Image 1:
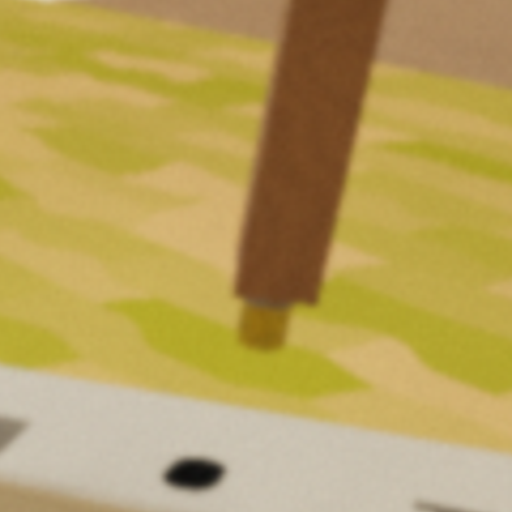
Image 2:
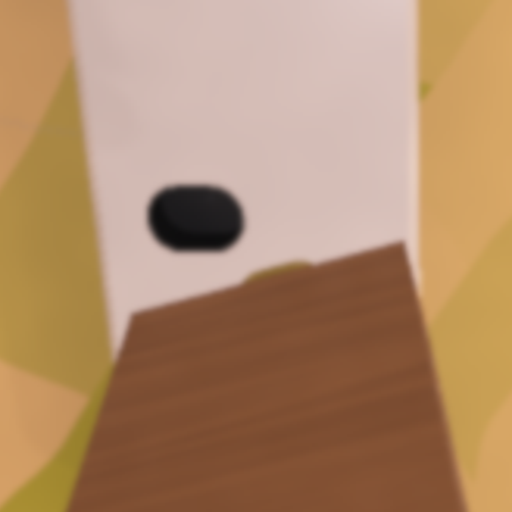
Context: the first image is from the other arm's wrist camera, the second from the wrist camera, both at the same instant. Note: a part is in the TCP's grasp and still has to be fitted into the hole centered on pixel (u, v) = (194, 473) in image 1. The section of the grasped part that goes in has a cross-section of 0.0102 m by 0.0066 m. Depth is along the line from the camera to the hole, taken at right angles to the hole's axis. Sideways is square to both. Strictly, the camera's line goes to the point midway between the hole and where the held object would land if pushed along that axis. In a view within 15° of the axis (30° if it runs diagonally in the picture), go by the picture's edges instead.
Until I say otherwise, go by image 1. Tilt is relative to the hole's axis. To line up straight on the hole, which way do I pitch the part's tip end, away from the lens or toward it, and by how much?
Away from the lens, 4.2°

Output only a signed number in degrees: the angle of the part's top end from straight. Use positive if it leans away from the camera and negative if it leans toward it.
4.2

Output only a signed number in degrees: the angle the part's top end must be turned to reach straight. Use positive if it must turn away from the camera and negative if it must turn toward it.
-4.2

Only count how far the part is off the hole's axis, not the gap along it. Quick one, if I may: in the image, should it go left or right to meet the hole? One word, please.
left

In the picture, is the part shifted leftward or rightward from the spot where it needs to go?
It's shifted rightward.

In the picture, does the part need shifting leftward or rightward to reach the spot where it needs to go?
It needs shifting leftward.

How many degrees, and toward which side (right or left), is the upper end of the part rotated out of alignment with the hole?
3.3° to the right

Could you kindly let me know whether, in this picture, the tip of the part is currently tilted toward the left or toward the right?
The tip is tilted toward the left.

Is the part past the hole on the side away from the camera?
Yes

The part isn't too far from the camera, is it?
Yes, it is.

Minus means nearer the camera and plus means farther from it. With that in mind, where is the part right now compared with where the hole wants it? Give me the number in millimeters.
+10.7 mm
